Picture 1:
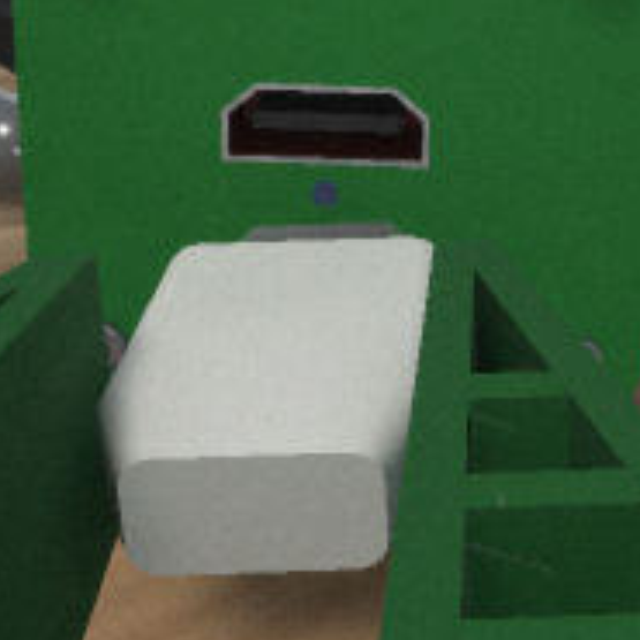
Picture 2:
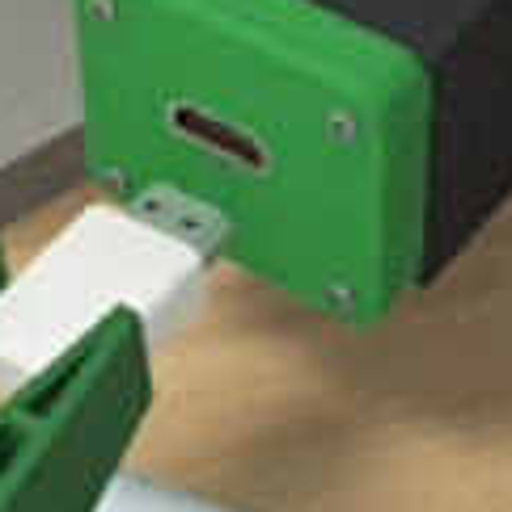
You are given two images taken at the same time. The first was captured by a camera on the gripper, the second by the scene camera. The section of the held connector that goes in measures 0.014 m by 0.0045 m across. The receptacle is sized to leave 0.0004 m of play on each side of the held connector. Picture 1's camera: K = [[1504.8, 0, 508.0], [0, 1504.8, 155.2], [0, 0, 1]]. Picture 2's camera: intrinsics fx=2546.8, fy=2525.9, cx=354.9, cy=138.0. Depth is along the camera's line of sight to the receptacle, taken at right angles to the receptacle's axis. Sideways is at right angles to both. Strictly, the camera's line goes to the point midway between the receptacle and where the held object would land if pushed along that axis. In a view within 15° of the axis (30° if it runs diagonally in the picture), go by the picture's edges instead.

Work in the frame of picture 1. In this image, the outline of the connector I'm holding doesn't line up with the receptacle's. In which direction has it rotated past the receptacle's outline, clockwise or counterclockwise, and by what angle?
Counterclockwise, 4°.
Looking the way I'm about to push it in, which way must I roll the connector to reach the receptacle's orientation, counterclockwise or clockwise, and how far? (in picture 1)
Clockwise, 4°.
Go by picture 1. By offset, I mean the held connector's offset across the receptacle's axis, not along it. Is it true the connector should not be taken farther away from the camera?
Yes
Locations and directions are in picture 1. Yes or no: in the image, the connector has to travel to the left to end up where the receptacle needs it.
Yes
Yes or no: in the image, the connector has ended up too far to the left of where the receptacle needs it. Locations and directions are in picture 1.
No
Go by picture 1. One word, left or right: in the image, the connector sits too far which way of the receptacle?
right
